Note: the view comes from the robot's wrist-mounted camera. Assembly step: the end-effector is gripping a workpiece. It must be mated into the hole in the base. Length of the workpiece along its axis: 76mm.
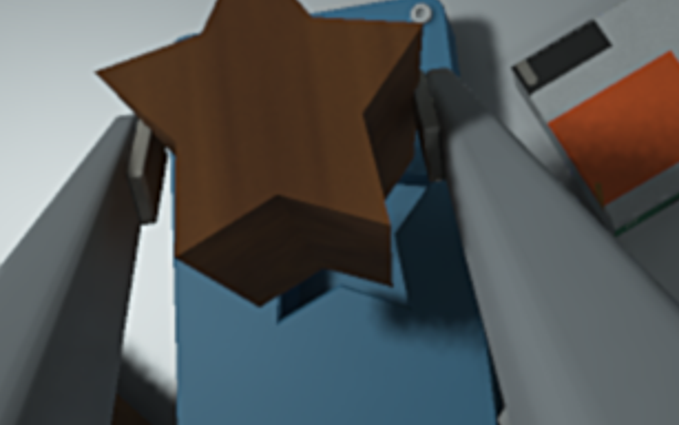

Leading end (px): [314, 206]
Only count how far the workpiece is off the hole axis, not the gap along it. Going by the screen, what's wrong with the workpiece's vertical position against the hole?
It's low
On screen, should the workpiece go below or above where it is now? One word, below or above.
above
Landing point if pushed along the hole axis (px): [348, 228]
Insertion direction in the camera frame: [0.22, 0.29, 0.93]
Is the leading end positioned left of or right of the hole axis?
Right
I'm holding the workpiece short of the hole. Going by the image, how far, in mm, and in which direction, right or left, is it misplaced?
3 mm, right
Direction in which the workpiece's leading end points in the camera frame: [0.03, 0.30, 0.95]
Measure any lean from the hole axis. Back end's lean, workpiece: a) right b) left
a
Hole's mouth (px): [335, 222]
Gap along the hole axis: 28 mm
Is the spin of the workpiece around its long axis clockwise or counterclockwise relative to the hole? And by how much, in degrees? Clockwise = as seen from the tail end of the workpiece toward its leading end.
Counterclockwise, 3°
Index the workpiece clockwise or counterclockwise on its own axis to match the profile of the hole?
Clockwise
